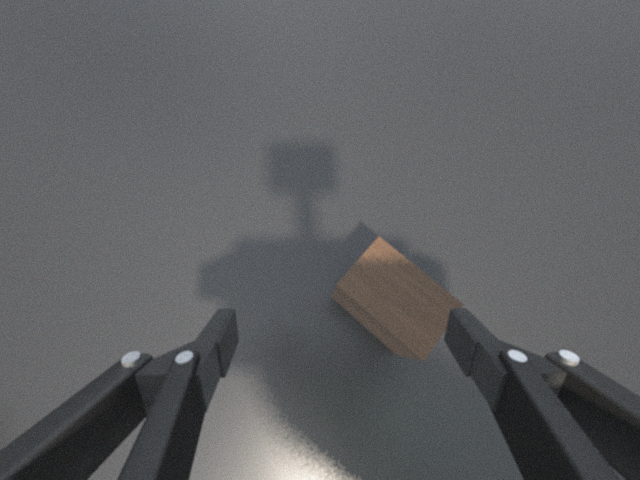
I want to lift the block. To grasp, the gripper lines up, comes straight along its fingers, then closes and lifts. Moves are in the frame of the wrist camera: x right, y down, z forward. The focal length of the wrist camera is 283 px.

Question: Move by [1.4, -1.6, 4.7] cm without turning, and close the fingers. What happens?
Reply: A finger hits the block on the way in.
